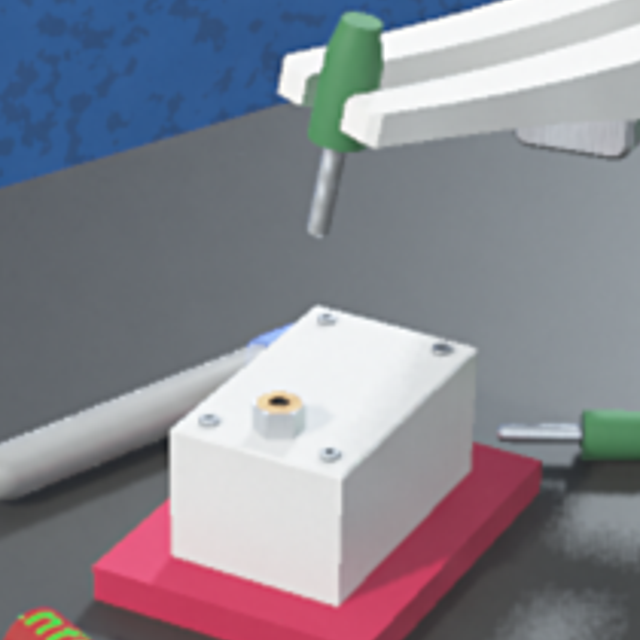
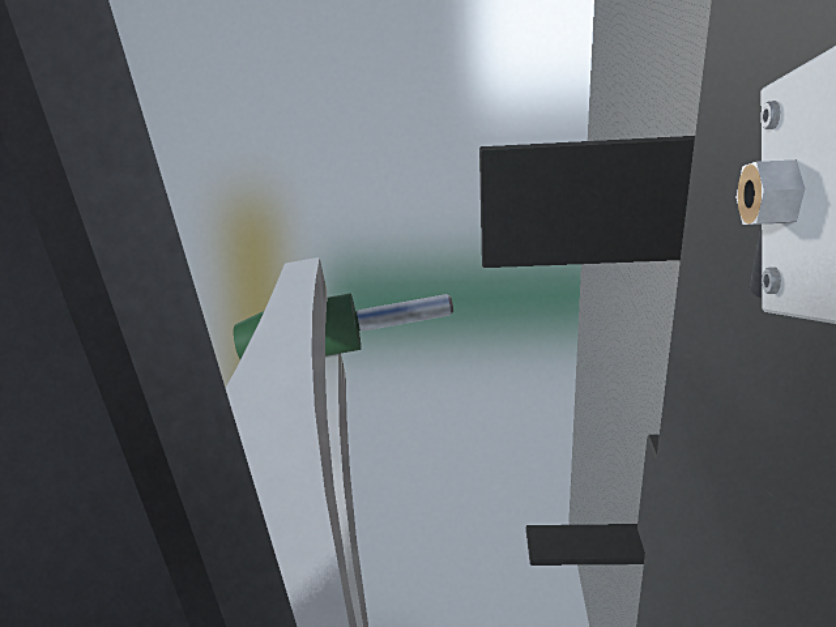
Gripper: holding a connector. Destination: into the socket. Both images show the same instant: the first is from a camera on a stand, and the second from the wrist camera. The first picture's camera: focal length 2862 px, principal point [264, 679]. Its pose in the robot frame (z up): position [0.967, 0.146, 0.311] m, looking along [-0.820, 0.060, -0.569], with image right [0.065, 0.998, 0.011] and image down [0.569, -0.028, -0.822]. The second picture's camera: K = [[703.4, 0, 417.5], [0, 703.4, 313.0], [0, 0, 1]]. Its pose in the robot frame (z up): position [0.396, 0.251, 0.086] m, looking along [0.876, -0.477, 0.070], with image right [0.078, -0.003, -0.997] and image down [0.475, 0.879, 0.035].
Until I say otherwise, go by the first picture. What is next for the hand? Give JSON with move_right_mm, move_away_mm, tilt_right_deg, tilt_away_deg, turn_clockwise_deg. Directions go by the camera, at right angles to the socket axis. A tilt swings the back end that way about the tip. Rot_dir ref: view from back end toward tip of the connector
{"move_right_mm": -6.4, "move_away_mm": 22.7, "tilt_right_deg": -10, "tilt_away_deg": -2, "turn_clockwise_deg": 0}
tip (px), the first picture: [317, 233]
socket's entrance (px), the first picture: [279, 401]
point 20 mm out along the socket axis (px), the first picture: [280, 308]
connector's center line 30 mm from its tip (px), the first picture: [350, 74]
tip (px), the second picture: [452, 304]
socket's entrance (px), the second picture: [749, 194]
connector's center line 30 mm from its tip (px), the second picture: [291, 333]
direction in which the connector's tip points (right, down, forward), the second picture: [0.98, -0.18, 0.02]
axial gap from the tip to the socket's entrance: 47 mm
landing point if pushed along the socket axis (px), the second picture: [711, 294]
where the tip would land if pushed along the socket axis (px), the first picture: [312, 462]

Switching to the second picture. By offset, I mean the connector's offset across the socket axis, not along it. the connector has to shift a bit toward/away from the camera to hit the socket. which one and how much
toward, 17 mm

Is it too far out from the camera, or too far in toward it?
Too far out from the camera, 17 mm.
